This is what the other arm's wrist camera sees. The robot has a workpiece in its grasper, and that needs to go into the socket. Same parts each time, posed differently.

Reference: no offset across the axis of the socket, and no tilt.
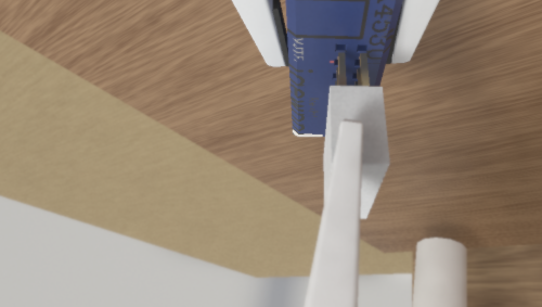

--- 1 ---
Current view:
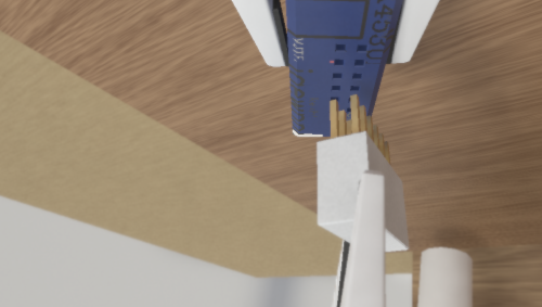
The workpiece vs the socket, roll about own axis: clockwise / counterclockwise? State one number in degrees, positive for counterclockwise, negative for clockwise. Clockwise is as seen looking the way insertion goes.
26

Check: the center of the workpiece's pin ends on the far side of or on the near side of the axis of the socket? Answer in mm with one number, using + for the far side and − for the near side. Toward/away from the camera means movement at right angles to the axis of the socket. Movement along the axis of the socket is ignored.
4

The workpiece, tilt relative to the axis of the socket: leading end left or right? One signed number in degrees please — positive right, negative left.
0

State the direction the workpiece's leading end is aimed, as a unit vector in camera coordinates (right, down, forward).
[-0.02, -0.91, 0.42]

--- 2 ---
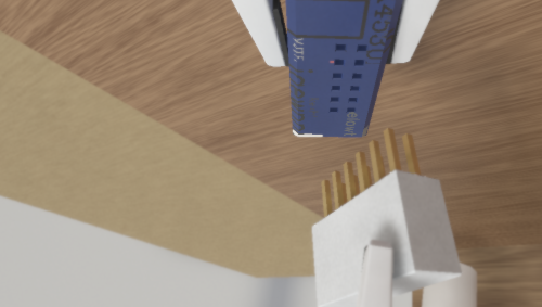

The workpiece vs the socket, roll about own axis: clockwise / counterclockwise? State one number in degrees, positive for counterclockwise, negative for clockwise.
-28

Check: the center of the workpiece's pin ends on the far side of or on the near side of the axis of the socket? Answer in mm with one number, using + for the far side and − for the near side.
-1

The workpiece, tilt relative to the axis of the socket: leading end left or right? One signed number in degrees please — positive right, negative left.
-4

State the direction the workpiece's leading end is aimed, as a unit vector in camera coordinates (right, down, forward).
[-0.08, -0.87, 0.48]

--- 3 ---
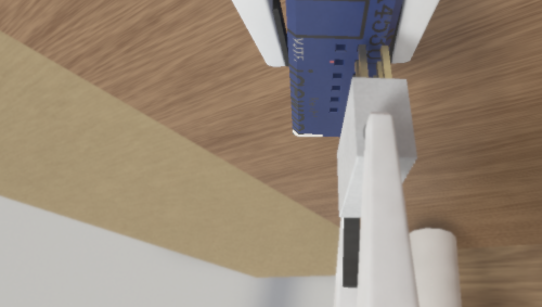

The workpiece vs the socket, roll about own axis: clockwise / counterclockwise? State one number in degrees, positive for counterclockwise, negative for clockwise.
-1

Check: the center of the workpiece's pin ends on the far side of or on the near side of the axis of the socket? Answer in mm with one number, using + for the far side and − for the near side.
-3

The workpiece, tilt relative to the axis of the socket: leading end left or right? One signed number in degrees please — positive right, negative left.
0

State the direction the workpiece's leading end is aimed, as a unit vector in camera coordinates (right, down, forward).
[-0.02, -0.88, 0.47]

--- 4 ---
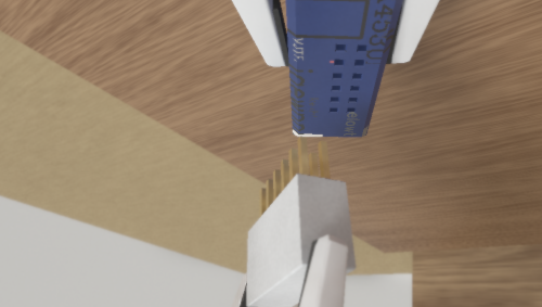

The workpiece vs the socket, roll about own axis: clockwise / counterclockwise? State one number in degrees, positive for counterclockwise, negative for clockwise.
-25

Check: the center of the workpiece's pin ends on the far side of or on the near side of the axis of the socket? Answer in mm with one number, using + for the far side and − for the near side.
6

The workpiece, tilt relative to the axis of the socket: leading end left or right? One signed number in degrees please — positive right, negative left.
-4

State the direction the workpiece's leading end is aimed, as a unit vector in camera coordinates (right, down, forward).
[-0.09, -0.85, 0.53]

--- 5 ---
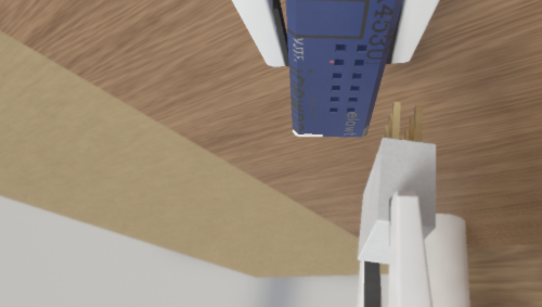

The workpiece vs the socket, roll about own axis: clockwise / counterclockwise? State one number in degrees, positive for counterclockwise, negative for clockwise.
0

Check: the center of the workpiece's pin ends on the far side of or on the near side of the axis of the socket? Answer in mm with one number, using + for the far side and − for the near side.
7

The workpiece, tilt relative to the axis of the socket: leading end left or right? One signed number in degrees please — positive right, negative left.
8

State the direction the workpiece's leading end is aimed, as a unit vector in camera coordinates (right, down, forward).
[0.12, -0.88, 0.46]

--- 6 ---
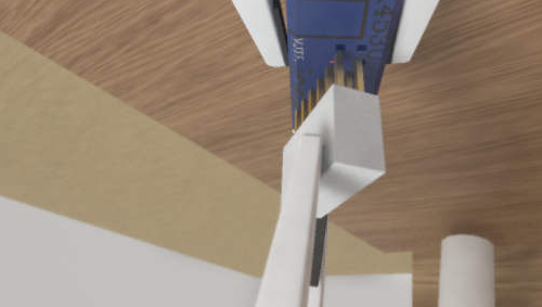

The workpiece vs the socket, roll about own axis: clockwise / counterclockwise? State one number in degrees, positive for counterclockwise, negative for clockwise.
-22

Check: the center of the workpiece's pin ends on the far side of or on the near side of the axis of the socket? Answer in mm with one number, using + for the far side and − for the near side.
-1

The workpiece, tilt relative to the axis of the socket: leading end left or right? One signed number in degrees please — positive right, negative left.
0

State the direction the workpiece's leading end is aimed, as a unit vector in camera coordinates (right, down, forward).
[-0.02, -0.90, 0.44]

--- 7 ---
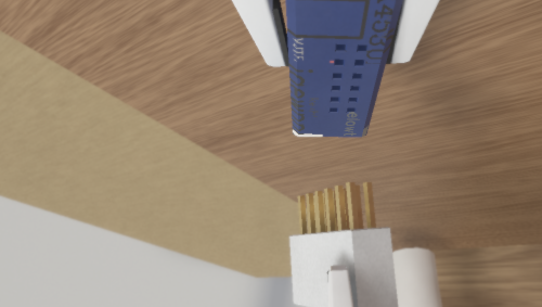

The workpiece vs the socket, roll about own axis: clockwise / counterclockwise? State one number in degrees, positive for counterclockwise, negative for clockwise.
-28

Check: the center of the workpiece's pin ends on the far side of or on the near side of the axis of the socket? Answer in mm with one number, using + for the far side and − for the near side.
15

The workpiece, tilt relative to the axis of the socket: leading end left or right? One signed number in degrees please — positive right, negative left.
-3

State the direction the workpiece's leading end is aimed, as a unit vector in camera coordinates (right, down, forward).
[-0.08, -0.98, 0.19]
